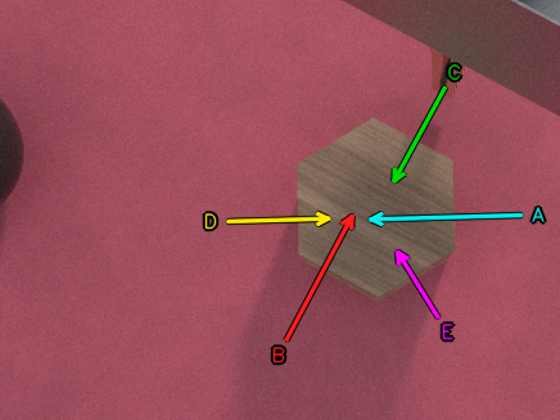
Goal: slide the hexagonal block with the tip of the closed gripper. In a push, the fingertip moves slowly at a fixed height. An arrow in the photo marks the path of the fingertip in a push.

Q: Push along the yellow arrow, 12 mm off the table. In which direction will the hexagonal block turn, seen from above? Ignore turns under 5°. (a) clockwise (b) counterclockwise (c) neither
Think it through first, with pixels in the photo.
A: The push goes from (228, 221) to (328, 218).
In the photo, it goes mostly right.
The center of mass is at (376, 214).
The push's line passes through the center of mass.
Pushing right, through the center of mass, slides it with almost no turn.
Answer: c
